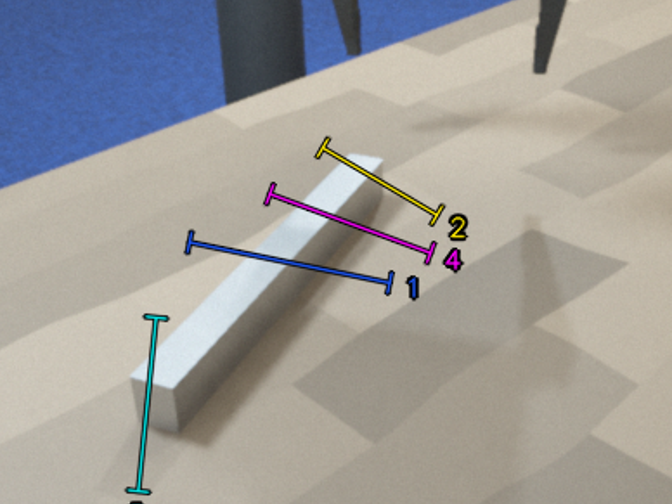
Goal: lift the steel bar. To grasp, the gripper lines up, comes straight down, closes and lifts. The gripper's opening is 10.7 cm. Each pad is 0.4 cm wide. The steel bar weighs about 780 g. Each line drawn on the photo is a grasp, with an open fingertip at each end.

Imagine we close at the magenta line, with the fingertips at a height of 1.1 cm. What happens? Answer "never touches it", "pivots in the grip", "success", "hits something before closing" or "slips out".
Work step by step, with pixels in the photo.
Open fingertips: [269, 194] and [430, 253]
Way in: clear.
The fingers overlap it by 1.2 cm from their tips.
Width at the pads: 2.0 cm
Once gripped, the pads press on it about 10° from head-on.
Weight: about 780 g
Center of mass: [279, 270], 5.8 cm horizontally from the middle of where it's gripped
That's more twist than the pads can resist.
Answer: pivots in the grip
